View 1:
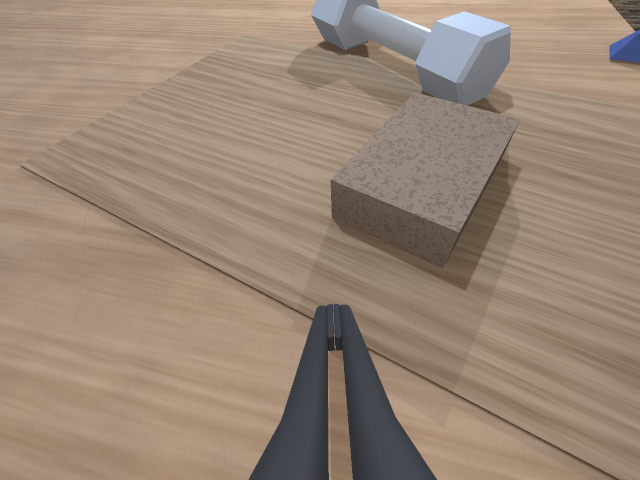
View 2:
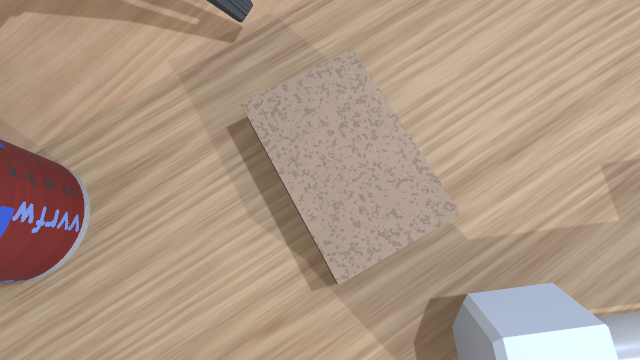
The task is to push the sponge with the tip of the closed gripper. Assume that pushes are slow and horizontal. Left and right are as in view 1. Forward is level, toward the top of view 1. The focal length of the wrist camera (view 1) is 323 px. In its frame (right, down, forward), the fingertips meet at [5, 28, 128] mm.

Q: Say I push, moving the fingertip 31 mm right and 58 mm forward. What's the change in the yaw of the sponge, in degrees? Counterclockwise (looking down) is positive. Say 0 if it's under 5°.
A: 0

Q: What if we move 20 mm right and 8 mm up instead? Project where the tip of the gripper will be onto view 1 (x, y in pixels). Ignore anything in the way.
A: [386, 298]

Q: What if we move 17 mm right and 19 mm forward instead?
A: [372, 269]

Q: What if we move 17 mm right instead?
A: [376, 309]

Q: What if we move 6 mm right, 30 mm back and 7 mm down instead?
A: [353, 396]
